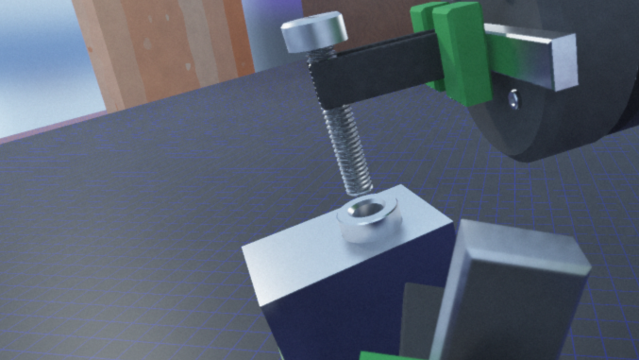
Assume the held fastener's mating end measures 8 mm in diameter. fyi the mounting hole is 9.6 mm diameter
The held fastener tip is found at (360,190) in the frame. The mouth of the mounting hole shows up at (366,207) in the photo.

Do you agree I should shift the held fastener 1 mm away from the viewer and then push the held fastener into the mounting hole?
Yes. It's already straight, so go ahead.
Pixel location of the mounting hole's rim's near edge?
(368,214)
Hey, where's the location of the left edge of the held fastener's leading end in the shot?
(347,193)
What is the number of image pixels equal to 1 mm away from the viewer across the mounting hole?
1.4
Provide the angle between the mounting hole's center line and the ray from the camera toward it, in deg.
65°
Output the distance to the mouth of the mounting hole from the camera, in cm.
14.1 cm
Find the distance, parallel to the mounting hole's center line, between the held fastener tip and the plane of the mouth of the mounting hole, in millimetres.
6 mm
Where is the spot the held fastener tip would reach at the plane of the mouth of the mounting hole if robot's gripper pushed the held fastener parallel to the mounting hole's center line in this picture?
(365,209)
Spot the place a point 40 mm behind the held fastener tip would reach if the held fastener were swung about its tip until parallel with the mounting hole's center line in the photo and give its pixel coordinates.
(319,50)
